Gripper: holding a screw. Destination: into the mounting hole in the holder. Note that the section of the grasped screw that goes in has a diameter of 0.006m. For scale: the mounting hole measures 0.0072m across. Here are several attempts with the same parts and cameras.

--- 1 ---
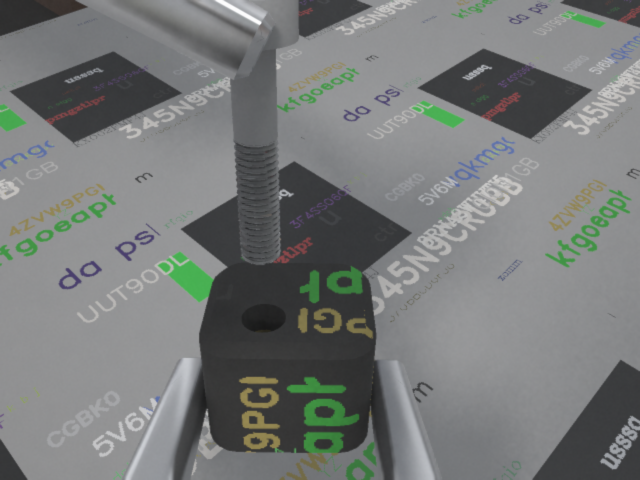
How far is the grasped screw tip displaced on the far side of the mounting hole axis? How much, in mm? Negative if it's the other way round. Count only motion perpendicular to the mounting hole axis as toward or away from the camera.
0.0
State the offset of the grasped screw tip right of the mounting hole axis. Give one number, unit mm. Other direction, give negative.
0.0
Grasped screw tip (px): [260, 254]
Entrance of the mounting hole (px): [263, 317]

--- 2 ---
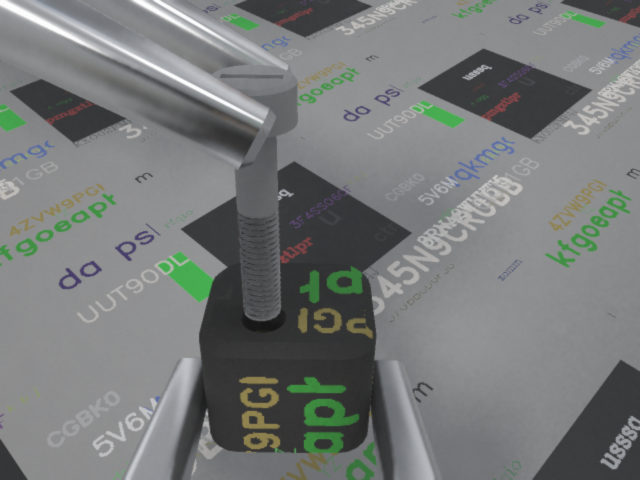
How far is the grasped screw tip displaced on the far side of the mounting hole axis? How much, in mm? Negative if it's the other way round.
-0.2
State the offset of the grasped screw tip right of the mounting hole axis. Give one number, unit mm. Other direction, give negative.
-0.1
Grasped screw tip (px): [262, 310]
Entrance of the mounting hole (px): [263, 317]

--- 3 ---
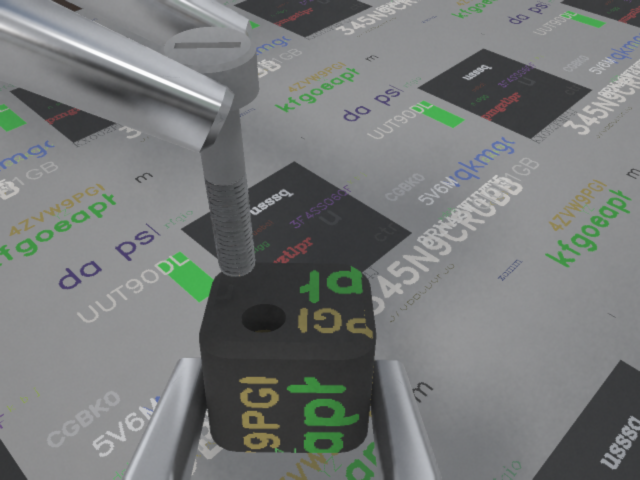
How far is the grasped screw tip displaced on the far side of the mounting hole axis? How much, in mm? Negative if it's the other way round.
5.9
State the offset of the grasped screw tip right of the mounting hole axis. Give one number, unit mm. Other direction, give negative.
-3.7
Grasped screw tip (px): [237, 264]
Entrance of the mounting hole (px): [263, 317]

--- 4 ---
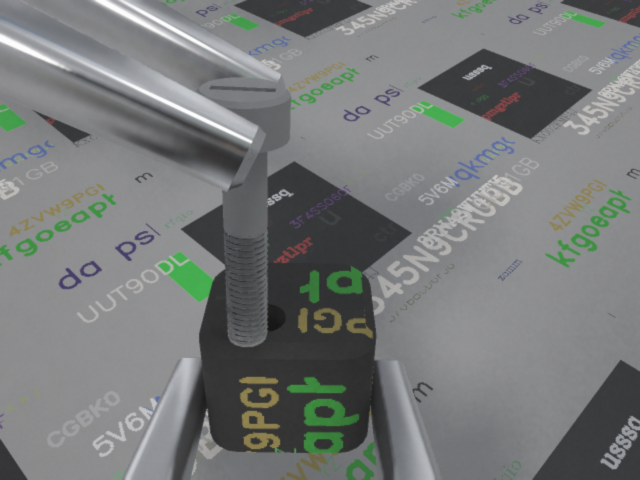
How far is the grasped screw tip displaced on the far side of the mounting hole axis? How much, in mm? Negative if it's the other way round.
-5.8
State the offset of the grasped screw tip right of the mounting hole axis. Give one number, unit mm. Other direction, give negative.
-2.6
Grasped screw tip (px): [247, 335]
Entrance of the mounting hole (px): [263, 317]

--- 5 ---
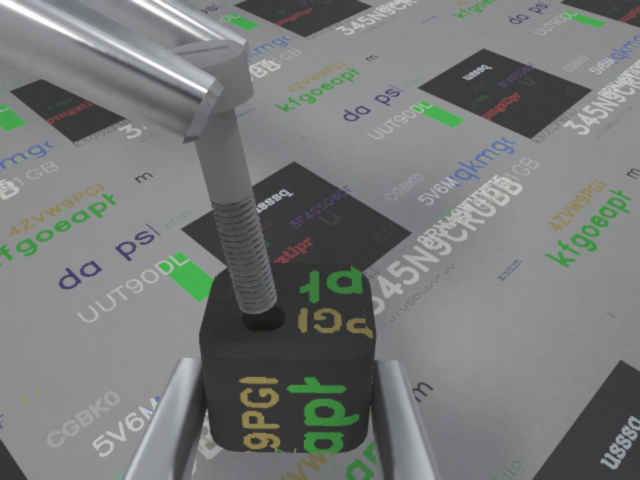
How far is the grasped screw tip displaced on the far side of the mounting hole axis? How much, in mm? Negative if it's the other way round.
-3.5
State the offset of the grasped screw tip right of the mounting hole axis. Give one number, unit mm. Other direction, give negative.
-0.7
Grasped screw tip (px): [258, 302]
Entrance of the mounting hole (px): [263, 317]

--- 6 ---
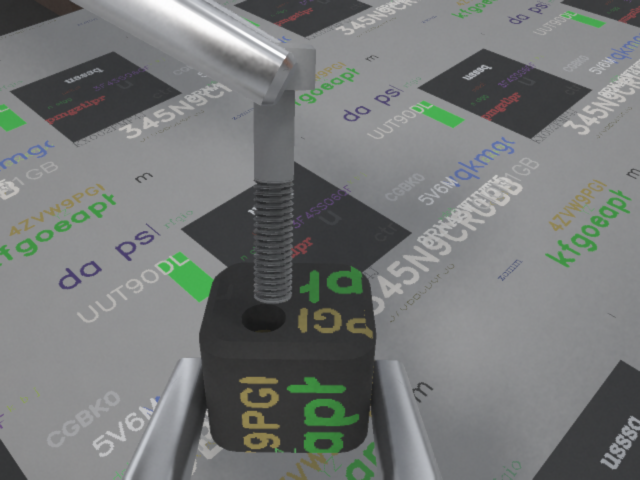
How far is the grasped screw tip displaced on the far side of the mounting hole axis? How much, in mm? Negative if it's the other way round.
-0.8
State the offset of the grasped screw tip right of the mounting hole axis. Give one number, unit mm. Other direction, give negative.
1.6
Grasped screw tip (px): [272, 297]
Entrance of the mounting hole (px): [263, 317]

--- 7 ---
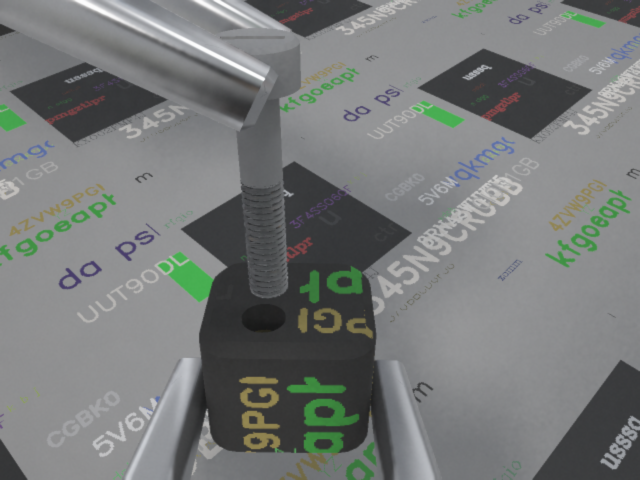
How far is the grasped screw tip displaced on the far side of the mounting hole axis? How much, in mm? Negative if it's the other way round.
-0.7
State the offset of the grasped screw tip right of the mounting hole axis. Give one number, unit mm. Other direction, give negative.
1.0
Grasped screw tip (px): [269, 287]
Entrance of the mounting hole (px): [263, 317]

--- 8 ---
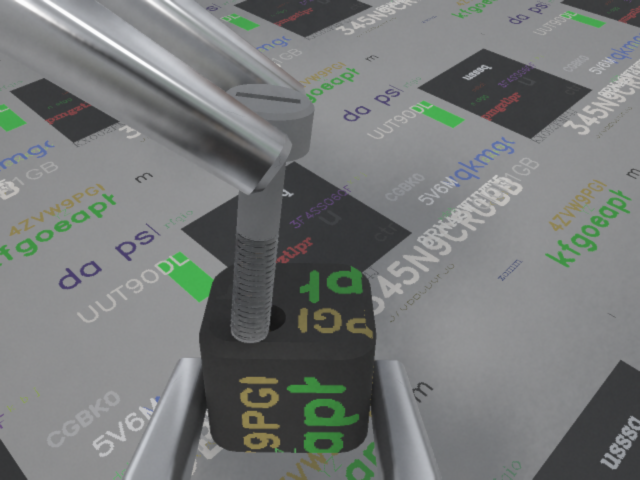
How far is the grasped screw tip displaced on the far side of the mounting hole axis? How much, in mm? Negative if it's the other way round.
-3.4
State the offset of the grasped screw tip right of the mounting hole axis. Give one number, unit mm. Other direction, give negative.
-2.3
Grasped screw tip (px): [249, 330]
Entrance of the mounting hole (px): [263, 317]
